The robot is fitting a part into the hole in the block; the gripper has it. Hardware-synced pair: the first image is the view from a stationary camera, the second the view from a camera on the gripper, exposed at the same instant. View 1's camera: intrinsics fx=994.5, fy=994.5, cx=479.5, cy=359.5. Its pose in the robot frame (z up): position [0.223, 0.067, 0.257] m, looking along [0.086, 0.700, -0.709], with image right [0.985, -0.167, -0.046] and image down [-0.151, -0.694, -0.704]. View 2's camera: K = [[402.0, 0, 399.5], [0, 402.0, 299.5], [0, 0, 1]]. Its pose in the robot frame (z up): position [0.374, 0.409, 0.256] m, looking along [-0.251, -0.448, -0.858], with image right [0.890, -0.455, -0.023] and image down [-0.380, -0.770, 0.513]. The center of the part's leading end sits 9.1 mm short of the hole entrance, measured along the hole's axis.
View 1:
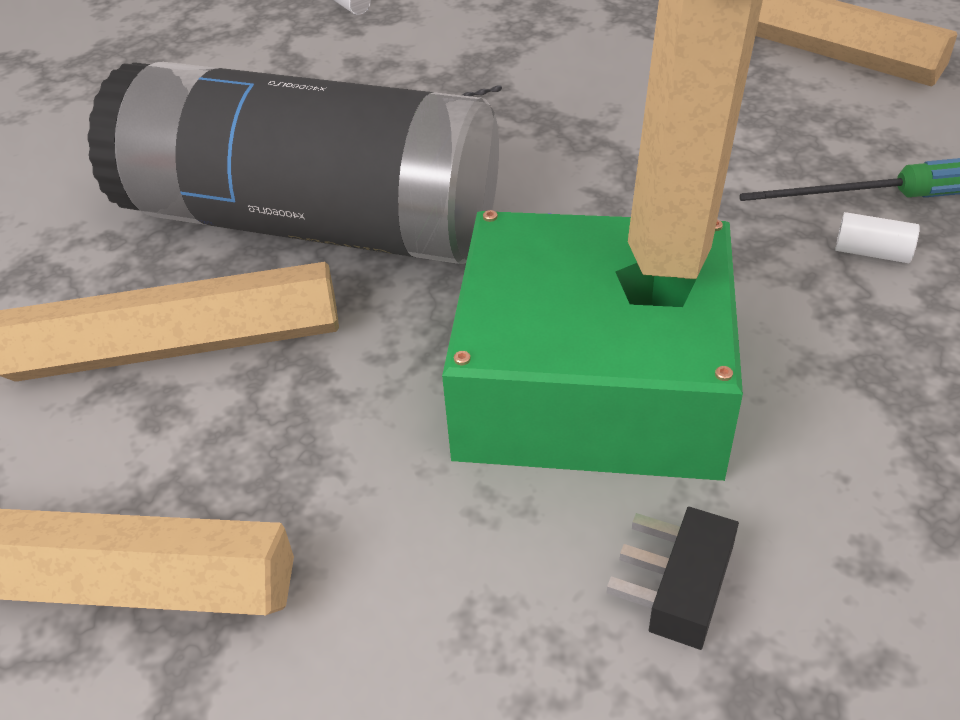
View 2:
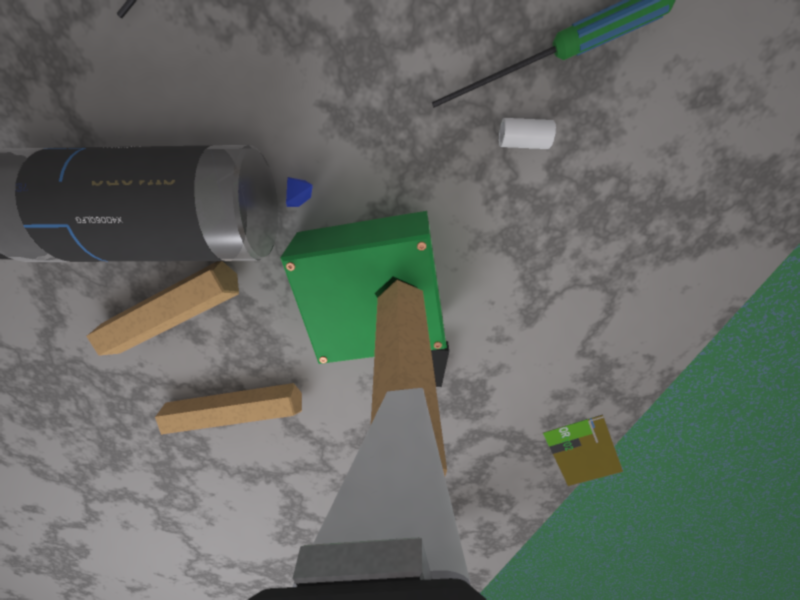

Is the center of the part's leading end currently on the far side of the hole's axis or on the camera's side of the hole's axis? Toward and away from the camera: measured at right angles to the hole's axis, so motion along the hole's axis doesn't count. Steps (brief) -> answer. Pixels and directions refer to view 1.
View 1: tip at (668, 256), hole at (656, 282)
View 2: tip at (401, 299), hole at (397, 296)
Let g be the gap along the axis, d the offset away from view 1's camera, and s the offset to the right in view 1
s ≈ 3.0 mm
In view 1 it looks 8.6 mm out along the axis: 0.76 g + 0.65 d = 8.6
In view 2 it looks 1.9 mm out along the axis: 0.51 g - 0.85 d - 0.14 s = 1.9
Solving: g = 9.0 mm, d = 2.7 mm
Final answer: far side
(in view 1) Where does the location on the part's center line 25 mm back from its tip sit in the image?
(679, 192)
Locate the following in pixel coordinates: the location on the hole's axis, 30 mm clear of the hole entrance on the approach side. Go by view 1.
(664, 207)
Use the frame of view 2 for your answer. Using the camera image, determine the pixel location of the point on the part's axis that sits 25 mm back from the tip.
(402, 323)
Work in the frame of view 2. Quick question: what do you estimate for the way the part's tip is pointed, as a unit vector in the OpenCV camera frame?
[-0.02, -0.51, 0.86]
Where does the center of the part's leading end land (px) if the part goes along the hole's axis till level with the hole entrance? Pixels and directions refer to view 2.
(401, 292)
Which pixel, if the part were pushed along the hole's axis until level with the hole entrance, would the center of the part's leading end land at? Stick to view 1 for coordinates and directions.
(666, 277)
